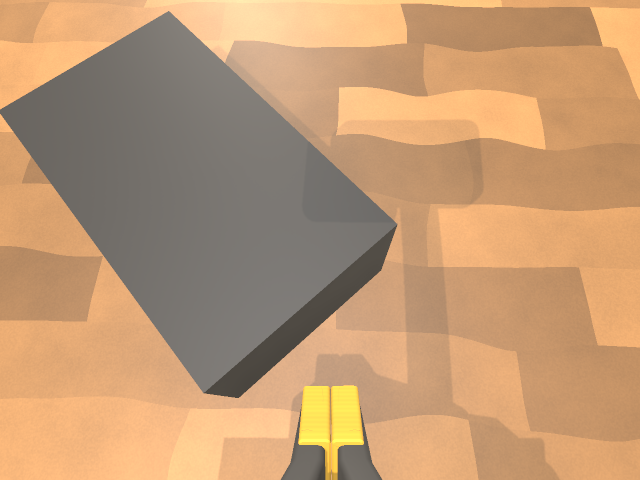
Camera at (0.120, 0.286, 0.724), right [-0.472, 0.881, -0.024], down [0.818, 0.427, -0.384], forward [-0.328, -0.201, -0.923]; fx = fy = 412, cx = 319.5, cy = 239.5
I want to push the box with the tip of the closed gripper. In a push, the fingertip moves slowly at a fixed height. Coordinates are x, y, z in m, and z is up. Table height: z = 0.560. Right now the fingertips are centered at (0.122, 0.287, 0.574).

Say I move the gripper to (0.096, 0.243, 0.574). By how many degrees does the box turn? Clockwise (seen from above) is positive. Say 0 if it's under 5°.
0

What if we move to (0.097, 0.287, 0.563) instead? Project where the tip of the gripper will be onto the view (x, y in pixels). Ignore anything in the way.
(362, 354)

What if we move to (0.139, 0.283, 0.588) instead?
(289, 466)

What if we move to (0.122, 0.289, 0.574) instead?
(334, 421)

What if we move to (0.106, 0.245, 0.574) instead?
(248, 318)
